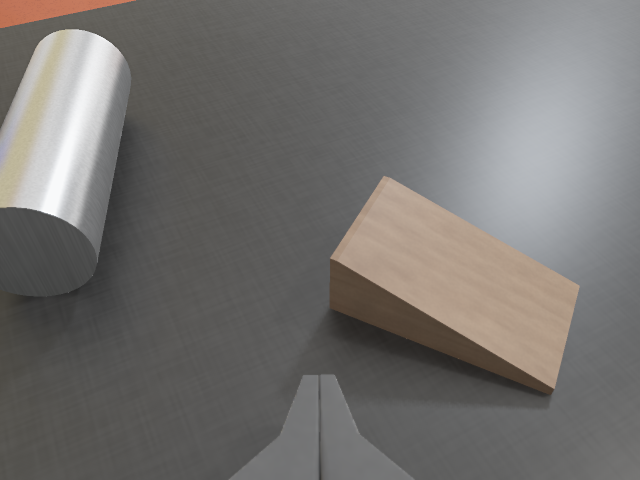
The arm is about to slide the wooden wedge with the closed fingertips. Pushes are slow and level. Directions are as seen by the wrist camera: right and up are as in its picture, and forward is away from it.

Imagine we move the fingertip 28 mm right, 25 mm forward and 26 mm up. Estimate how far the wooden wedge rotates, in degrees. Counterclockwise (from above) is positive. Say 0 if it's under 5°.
0
